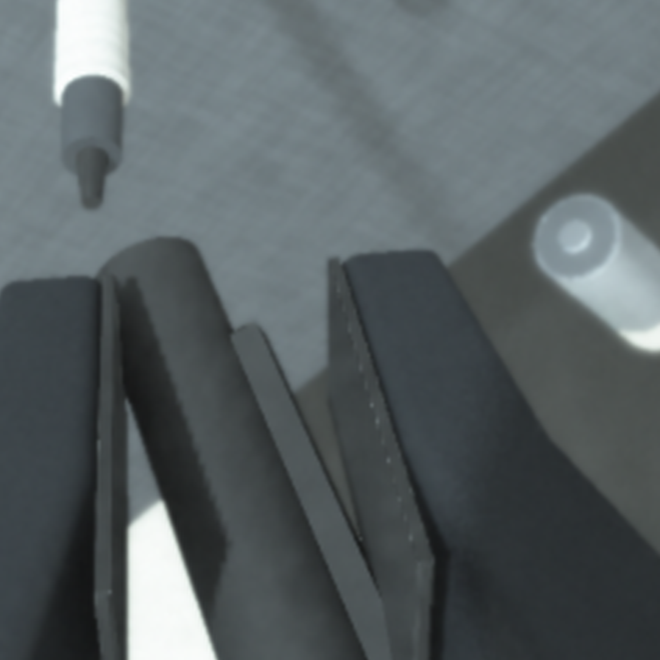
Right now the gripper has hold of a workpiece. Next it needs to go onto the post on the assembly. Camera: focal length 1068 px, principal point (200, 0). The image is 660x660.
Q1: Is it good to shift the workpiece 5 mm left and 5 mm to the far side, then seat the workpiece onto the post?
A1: Not yet. Swing the workpiece's rear end 16.5° left and 4.2° to the near side, pivoting on its leading end. Then make that move, and slide it straight on.
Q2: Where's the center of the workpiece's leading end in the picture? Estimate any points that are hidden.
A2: (145, 270)
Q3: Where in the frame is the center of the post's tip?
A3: (91, 203)
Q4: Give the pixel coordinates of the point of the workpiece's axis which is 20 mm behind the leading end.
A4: (226, 480)
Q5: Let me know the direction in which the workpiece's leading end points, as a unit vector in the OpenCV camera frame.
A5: [-0.35, -0.65, 0.67]
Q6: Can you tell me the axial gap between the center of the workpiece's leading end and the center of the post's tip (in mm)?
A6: 13
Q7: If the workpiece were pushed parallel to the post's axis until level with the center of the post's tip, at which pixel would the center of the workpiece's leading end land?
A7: (141, 166)
